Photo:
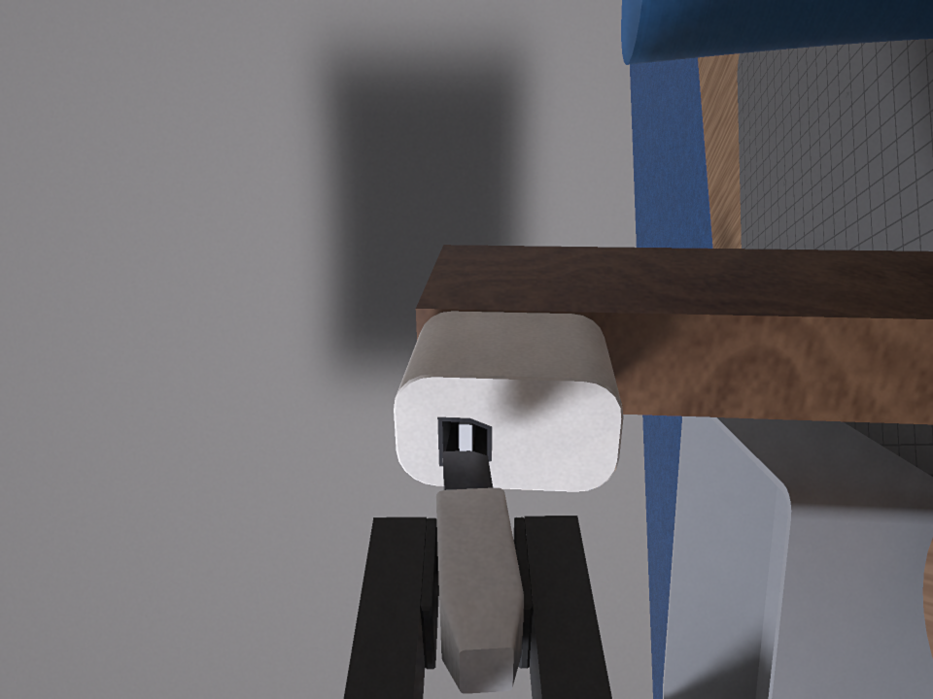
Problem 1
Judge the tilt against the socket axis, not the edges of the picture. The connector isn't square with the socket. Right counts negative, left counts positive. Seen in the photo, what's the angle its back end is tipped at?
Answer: -8°
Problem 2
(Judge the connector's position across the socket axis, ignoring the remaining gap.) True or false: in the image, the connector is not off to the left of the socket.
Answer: True
